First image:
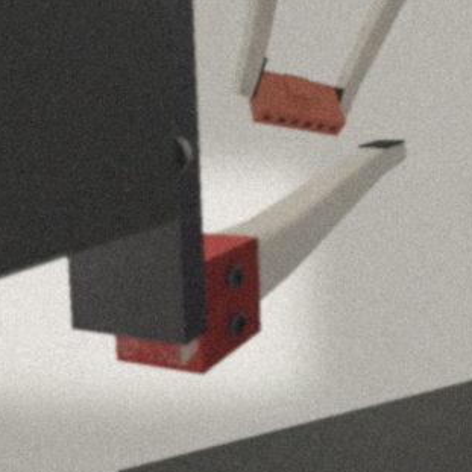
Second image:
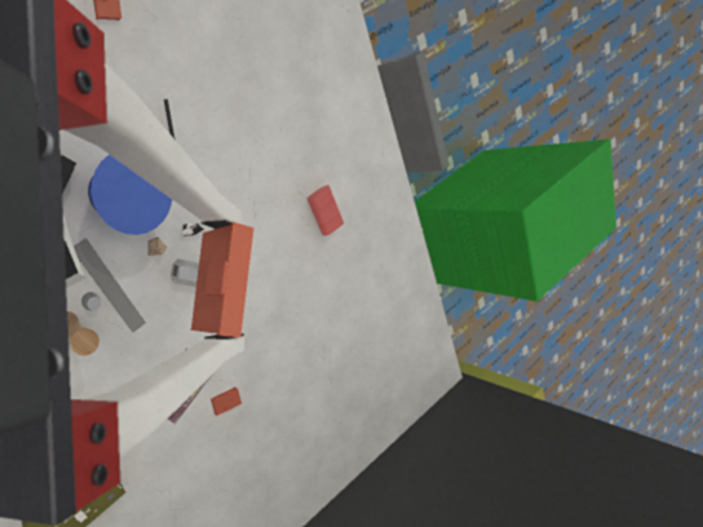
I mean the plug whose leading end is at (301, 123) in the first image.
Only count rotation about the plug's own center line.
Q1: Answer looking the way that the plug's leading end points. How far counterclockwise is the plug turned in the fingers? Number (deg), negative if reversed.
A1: -9.4

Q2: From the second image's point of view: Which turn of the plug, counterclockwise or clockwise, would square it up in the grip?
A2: Counterclockwise

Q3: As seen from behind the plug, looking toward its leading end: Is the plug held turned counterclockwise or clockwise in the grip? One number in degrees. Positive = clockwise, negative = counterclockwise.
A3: +9.4

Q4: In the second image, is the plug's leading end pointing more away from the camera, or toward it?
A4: Away
